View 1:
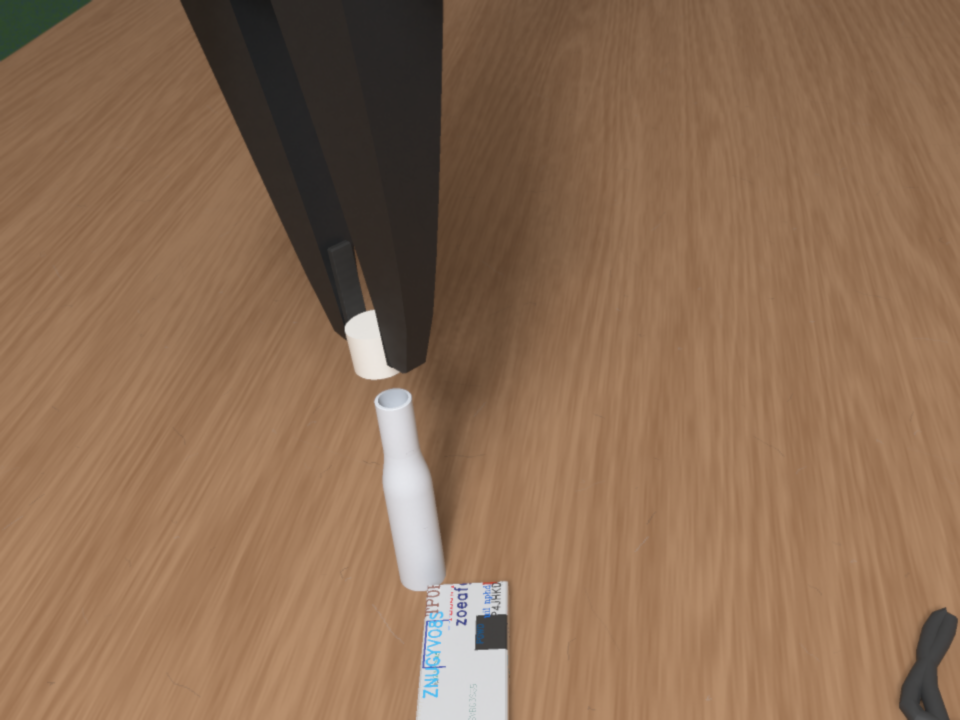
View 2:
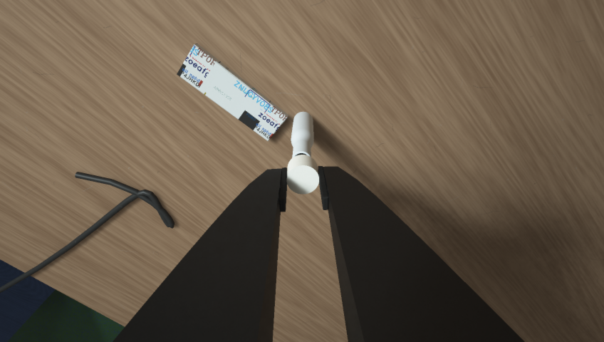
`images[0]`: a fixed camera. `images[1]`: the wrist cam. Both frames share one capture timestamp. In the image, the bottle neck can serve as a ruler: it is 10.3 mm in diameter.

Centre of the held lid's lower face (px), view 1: (381, 364)
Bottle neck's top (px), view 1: (393, 398)
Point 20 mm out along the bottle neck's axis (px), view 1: (382, 337)
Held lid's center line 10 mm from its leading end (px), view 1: (374, 333)
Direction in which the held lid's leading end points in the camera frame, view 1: [0.14, 0.83, 0.54]
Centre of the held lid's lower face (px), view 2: (302, 168)
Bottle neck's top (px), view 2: (301, 160)
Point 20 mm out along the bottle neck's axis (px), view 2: (300, 178)
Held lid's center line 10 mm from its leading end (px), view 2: (302, 177)
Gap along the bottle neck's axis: 11.7 mm
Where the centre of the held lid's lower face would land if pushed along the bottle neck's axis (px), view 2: (302, 158)
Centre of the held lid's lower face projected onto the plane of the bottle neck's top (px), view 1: (388, 399)
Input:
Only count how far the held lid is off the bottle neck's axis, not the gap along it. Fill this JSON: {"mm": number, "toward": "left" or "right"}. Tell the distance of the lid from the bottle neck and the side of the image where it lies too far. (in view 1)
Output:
{"mm": 1.4, "toward": "left"}
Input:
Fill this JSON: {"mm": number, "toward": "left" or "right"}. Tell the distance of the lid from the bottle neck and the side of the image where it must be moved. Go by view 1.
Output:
{"mm": 1.4, "toward": "right"}
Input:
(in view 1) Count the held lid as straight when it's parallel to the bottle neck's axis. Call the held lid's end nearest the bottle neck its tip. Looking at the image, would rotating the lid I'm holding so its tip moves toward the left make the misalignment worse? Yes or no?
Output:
No
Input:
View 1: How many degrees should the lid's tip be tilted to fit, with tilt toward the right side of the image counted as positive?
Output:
-2°
